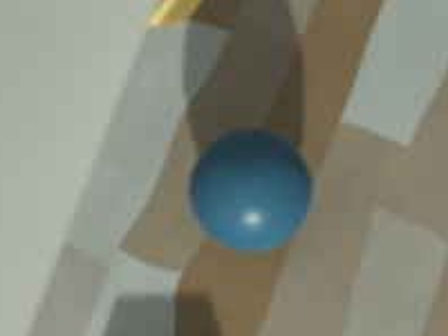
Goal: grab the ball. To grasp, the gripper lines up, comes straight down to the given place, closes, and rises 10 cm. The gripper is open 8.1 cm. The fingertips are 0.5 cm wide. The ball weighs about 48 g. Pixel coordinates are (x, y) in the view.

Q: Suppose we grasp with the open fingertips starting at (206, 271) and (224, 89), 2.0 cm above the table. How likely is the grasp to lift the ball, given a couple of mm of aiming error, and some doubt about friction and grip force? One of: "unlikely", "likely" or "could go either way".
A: could go either way
